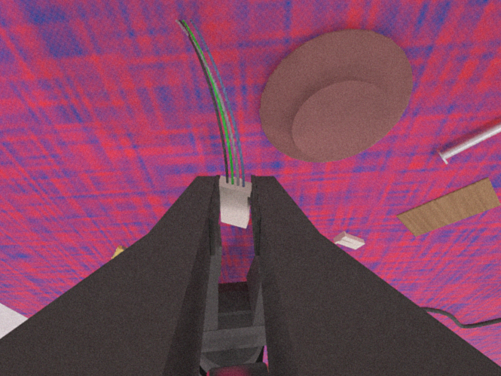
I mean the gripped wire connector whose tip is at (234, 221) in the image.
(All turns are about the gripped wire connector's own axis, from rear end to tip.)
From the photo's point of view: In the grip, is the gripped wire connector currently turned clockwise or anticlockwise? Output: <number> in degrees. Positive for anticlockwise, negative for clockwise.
-17
